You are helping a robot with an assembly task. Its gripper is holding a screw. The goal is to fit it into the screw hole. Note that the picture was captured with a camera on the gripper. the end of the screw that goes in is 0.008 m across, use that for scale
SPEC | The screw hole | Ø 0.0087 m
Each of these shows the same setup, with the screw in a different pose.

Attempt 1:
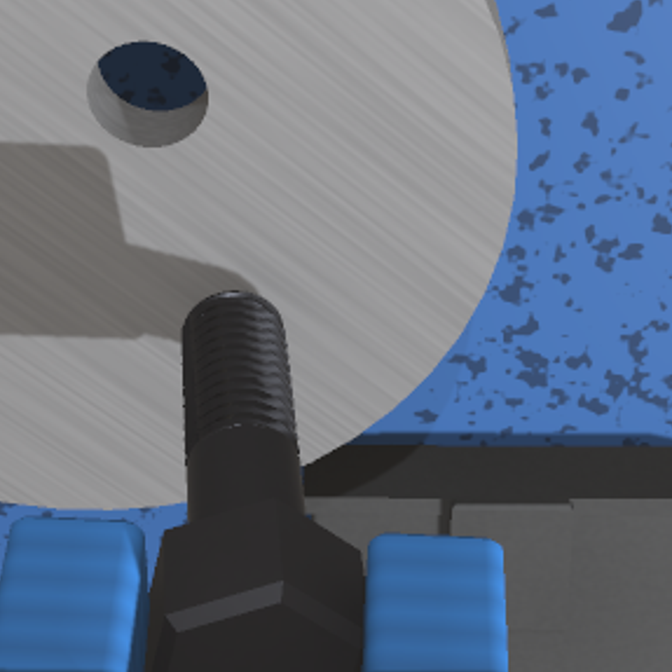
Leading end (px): [233, 330]
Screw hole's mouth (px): [147, 95]
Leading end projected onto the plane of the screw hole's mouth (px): [235, 313]
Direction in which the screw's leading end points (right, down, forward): [-0.09, -0.51, 0.86]

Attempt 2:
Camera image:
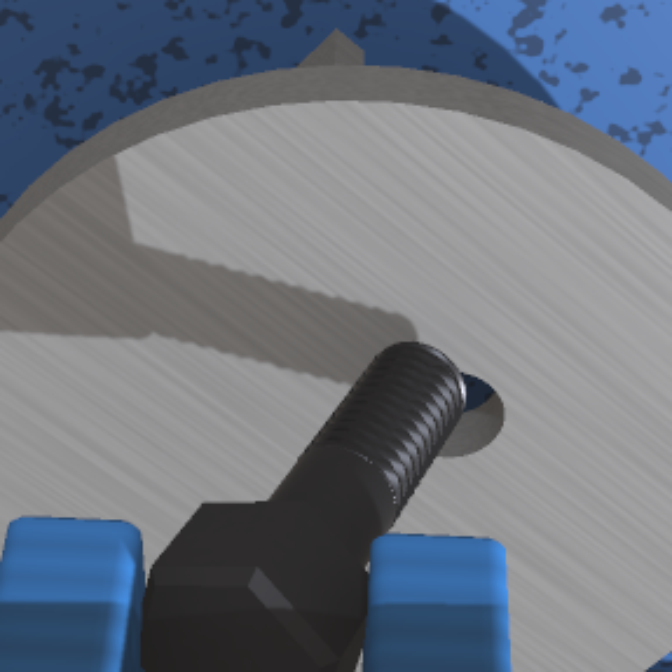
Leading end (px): [419, 385]
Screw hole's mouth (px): [449, 415]
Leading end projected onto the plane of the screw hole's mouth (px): [418, 361]
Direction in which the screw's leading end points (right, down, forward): [0.38, -0.36, 0.85]

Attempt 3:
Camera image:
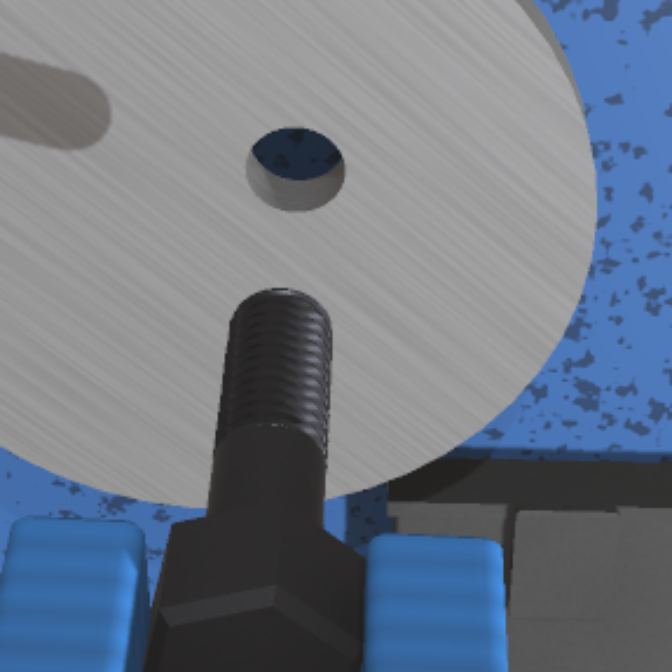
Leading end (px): [281, 327]
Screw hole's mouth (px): [295, 170]
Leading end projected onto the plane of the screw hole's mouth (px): [295, 170]
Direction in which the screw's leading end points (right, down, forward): [0.04, -0.52, 0.85]

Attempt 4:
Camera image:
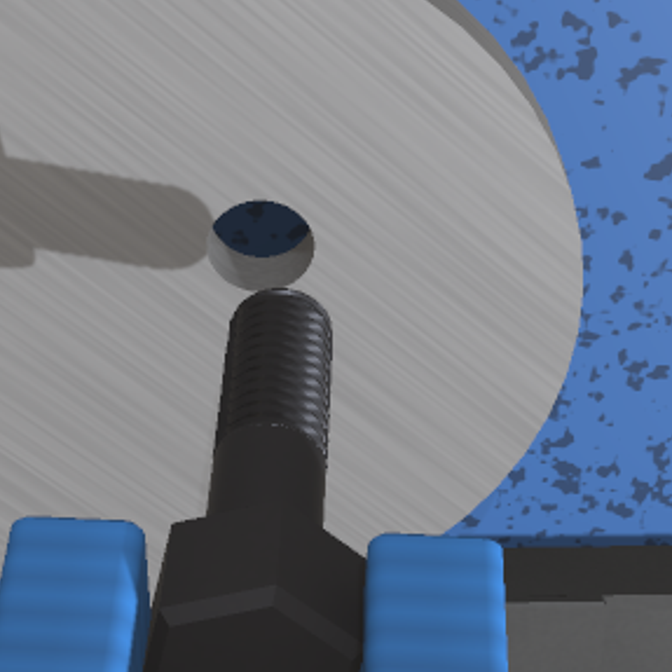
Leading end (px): [281, 327]
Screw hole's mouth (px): [260, 246]
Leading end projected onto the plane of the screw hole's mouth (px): [281, 254]
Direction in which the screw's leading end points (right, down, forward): [0.04, -0.52, 0.85]

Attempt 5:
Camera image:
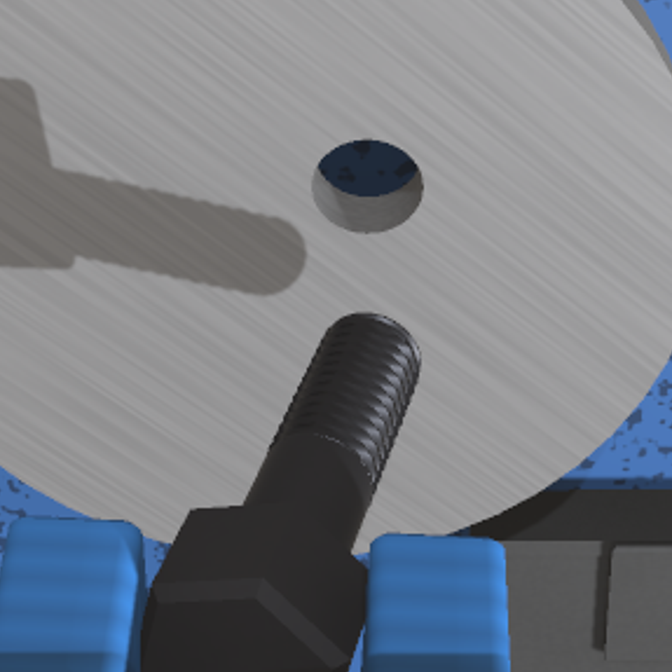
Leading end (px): [372, 354]
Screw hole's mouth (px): [367, 187]
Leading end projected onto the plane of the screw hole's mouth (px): [373, 280]
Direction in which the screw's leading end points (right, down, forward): [0.26, -0.45, 0.85]

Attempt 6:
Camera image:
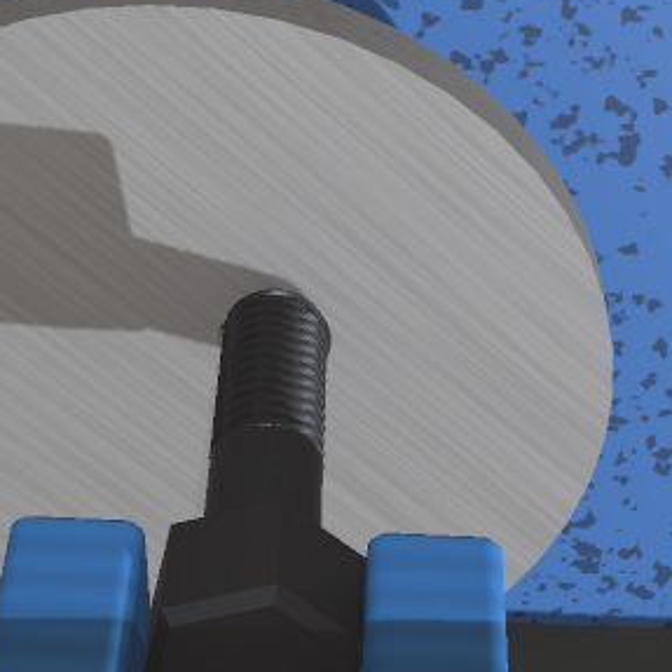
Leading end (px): [275, 328]
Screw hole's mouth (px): [274, 339]
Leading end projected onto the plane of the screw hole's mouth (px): [276, 319]
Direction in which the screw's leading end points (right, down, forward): [0.02, -0.52, 0.86]

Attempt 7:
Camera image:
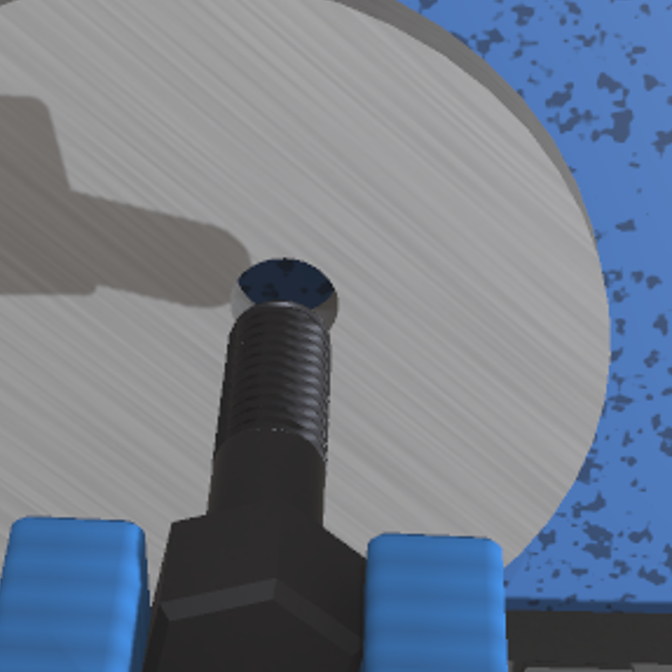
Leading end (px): [280, 340]
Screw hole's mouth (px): [284, 304]
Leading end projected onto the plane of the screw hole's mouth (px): [285, 288]
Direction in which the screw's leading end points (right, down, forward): [0.03, -0.48, 0.88]

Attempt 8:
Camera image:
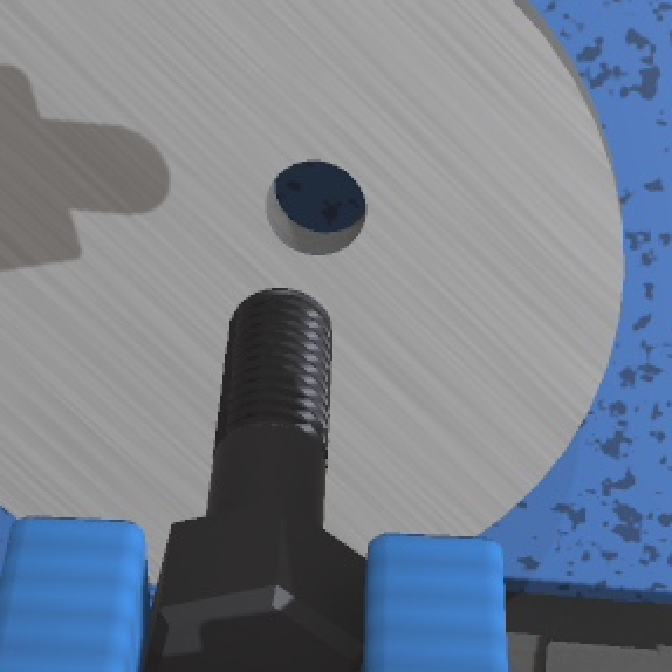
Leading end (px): [281, 327]
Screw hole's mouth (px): [315, 208]
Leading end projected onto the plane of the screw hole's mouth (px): [313, 232]
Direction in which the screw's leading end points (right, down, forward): [0.04, -0.52, 0.85]
